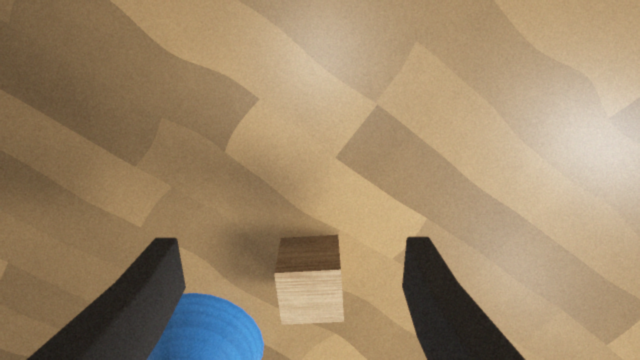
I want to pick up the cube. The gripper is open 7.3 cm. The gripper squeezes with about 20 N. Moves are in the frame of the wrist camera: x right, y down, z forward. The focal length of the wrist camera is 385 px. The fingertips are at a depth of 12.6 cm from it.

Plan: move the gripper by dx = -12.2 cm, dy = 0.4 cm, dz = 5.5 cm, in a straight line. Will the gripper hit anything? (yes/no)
yes

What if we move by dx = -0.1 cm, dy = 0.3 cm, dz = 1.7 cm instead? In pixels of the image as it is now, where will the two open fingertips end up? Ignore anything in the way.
(194, 262) and (390, 261)
